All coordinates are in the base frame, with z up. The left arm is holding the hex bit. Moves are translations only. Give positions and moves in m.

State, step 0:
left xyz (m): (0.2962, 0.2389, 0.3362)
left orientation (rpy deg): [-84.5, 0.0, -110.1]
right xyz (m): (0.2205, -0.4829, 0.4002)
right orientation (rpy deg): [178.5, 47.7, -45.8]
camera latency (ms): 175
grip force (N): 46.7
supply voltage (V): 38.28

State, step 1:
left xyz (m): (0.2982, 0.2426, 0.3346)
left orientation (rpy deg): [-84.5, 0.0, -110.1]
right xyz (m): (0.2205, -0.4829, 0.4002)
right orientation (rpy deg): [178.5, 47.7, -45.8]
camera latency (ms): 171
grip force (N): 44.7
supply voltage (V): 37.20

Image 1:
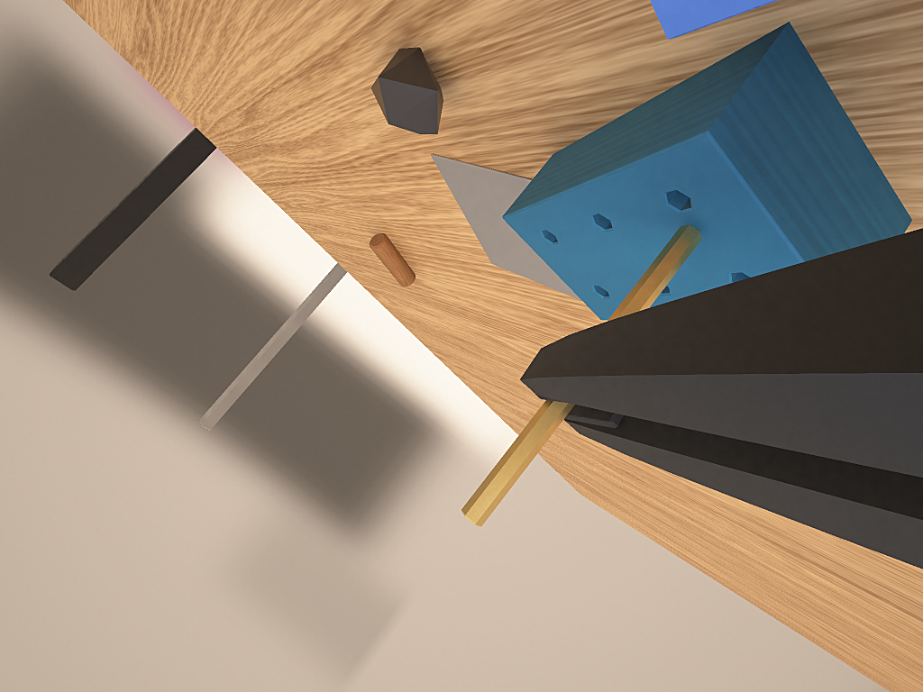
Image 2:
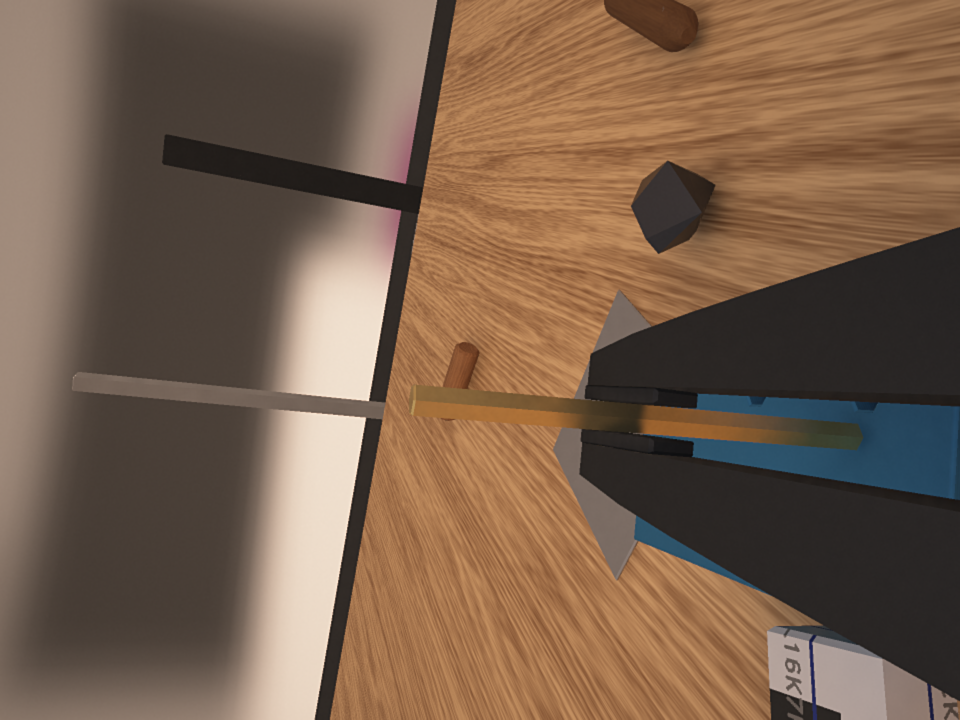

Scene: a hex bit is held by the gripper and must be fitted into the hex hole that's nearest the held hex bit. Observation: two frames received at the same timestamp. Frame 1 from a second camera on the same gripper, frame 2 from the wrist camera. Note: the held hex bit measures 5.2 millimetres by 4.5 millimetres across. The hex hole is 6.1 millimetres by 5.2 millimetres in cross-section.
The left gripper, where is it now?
(0.2982, 0.2426, 0.3346)

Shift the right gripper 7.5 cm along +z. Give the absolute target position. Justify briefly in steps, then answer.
Now at (0.2205, -0.4829, 0.4002)
Move by (0.0000, 0.0000, 0.0750)
x: 0.2205 + 0.0000 = 0.2205
y: -0.4829 + 0.0000 = -0.4829
z: 0.4002 + 0.0750 = 0.4752
Final answer: (0.2205, -0.4829, 0.4752)

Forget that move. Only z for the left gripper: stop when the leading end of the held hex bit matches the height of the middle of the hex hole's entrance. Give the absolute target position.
(0.2982, 0.2426, 0.3333)
